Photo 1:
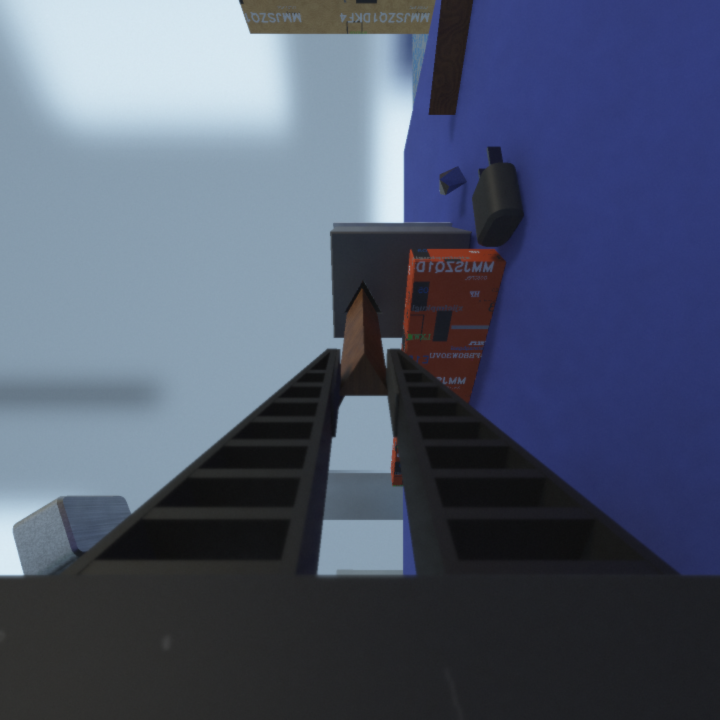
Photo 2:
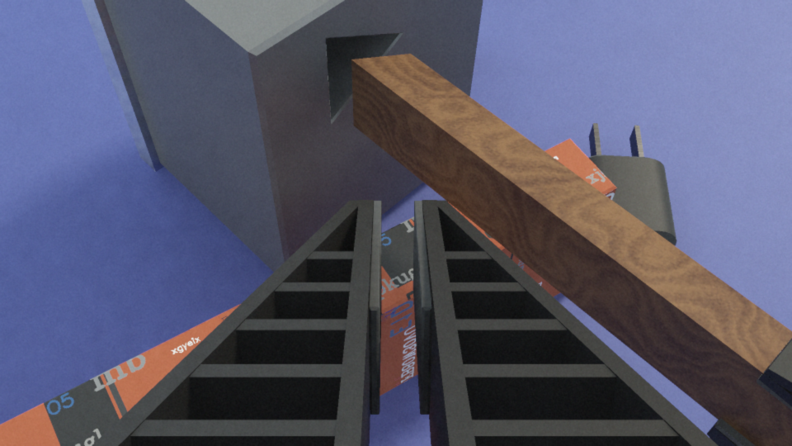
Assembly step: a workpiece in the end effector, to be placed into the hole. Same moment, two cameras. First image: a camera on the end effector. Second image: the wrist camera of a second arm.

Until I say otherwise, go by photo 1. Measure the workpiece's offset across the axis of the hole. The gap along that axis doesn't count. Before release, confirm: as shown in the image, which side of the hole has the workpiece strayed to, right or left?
Left
